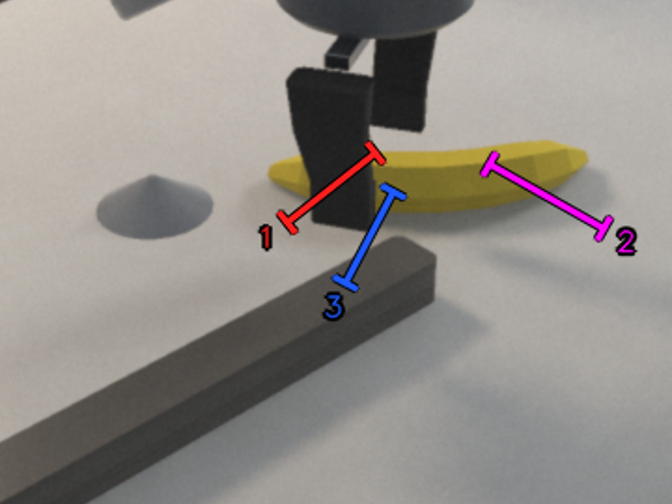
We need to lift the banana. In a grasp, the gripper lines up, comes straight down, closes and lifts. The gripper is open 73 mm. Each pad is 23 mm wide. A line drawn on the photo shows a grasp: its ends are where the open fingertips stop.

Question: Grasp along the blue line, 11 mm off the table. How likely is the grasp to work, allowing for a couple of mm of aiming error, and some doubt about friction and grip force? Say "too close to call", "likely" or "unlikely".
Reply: unlikely
